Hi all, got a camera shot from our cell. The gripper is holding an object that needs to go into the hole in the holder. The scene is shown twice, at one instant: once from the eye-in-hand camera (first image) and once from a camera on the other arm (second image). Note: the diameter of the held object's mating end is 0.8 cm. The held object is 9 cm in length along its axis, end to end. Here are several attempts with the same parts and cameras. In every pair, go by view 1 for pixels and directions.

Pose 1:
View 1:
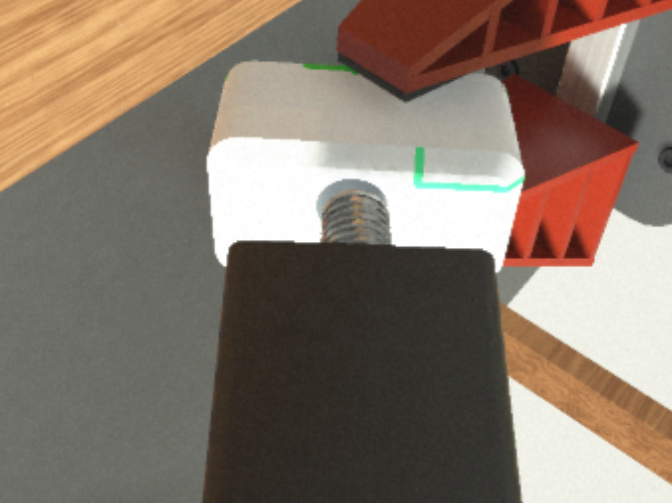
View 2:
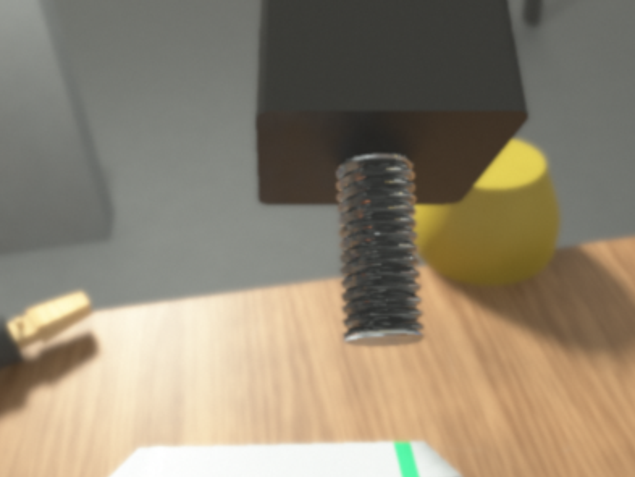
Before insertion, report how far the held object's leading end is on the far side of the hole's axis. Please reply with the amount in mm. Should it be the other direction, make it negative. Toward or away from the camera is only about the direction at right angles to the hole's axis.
-7
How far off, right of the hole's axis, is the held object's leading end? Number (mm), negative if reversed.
0
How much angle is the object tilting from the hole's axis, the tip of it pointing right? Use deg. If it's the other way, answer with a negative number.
-0.7
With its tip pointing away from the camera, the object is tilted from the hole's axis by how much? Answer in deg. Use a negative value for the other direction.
0.6

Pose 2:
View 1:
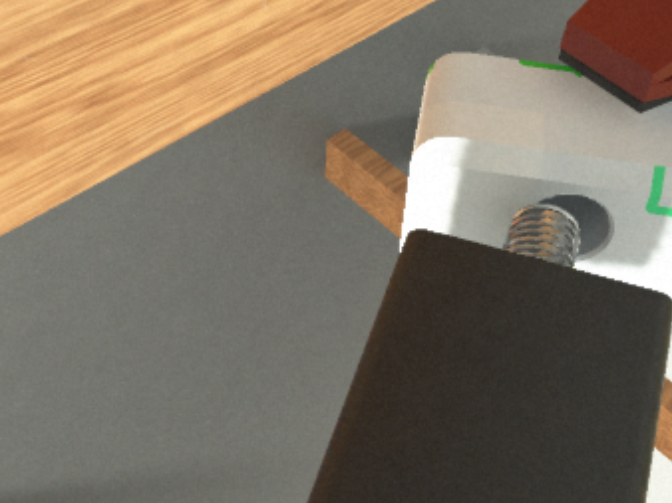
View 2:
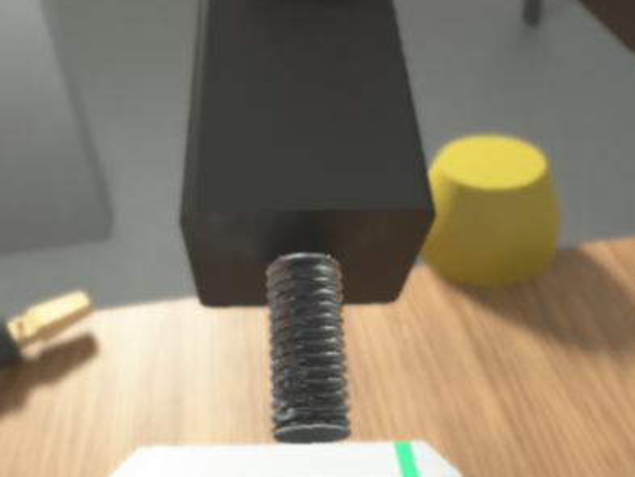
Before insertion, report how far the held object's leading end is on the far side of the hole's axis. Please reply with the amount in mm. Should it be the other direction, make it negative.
-1
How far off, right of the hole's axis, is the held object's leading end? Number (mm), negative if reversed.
-2
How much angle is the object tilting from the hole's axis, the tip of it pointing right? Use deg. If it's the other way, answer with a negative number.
9.4
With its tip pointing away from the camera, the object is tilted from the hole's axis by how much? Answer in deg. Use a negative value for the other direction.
2.0

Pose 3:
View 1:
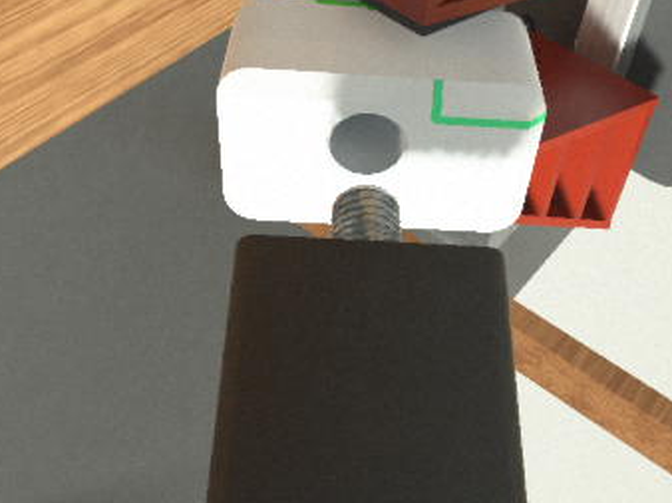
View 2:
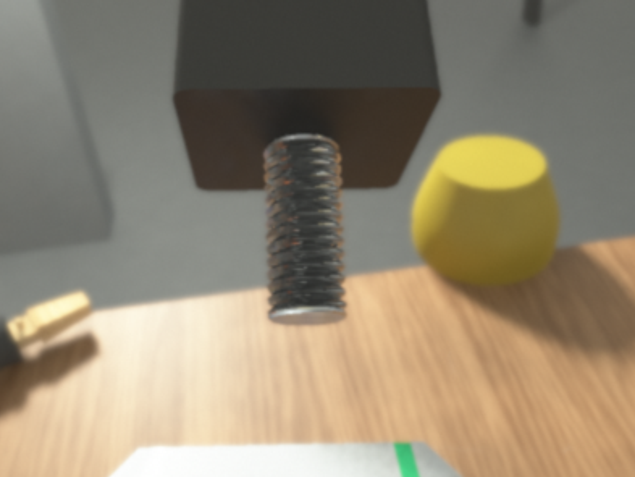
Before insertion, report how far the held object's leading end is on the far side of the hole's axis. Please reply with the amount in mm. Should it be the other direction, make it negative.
0
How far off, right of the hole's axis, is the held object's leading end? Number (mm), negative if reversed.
0
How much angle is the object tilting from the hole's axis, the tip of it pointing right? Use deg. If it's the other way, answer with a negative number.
0.0
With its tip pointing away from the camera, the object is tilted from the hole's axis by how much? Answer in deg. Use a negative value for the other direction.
0.0
